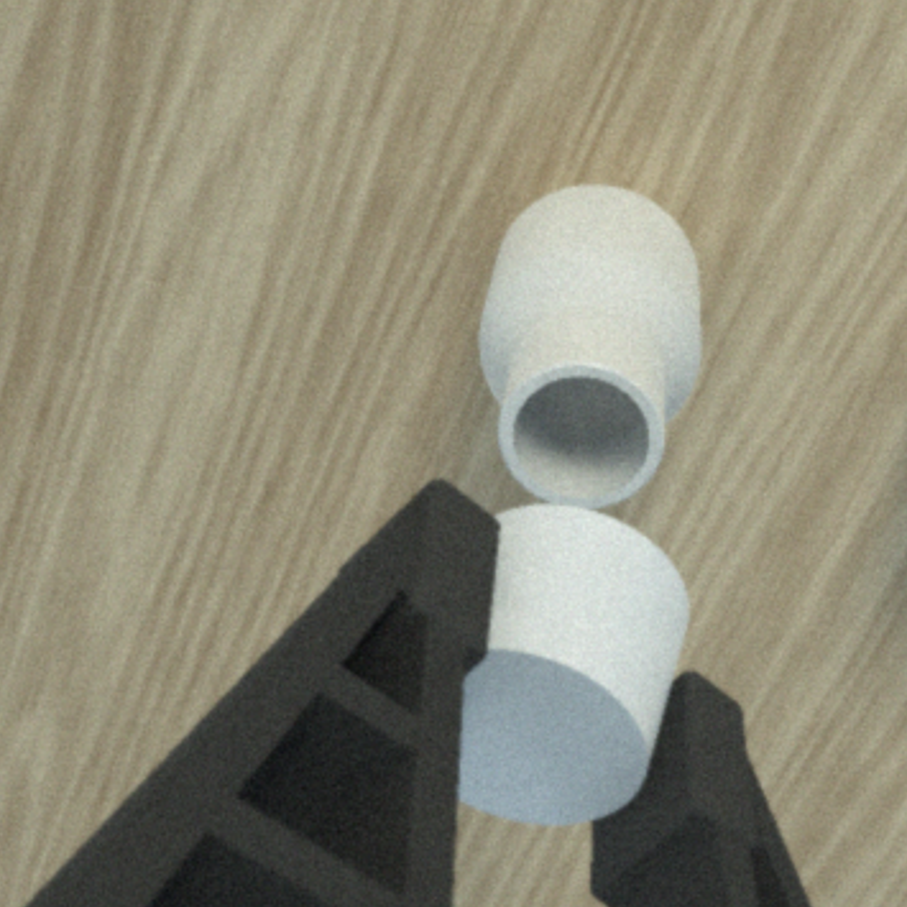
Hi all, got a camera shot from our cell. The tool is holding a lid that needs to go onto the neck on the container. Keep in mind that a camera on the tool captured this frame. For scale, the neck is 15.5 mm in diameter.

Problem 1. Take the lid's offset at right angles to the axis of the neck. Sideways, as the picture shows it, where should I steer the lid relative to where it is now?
Further left

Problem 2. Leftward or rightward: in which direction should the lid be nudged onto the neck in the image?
Leftward

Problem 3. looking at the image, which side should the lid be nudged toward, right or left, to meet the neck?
left

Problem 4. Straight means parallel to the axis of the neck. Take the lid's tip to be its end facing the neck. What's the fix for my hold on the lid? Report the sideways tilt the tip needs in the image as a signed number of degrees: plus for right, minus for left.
-10°

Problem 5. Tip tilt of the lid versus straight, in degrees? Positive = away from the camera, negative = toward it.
-13°

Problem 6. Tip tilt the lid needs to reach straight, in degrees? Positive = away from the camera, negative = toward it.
+13°

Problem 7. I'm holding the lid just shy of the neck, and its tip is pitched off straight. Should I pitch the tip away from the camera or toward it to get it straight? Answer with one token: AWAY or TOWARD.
AWAY

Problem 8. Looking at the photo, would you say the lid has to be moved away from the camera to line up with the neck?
No

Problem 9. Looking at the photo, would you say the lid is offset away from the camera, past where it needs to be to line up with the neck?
Yes

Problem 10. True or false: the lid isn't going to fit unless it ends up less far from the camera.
True
